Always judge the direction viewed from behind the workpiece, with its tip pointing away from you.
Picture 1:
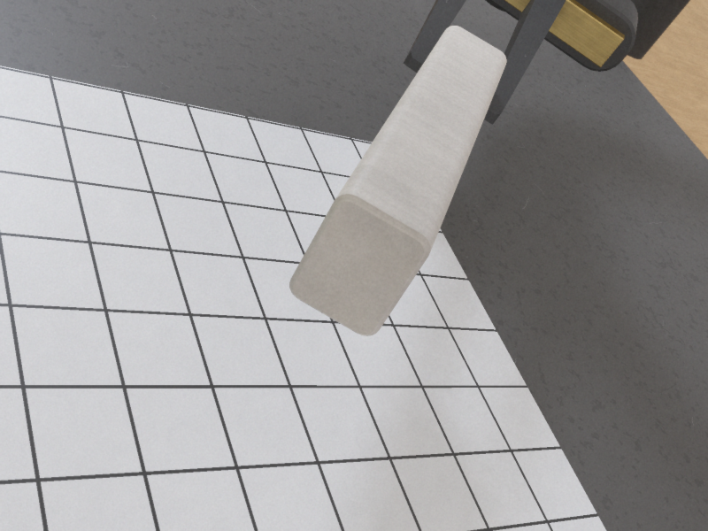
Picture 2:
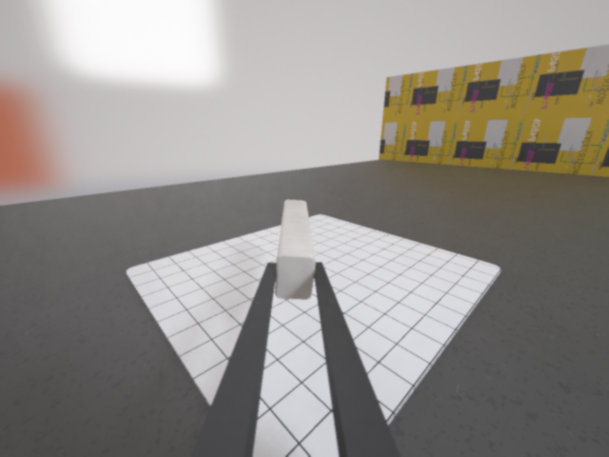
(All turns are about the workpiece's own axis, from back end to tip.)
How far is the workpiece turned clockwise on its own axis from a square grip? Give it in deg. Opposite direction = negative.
4
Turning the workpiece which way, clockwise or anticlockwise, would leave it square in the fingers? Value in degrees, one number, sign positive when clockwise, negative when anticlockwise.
-4
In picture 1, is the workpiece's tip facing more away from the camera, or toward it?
toward
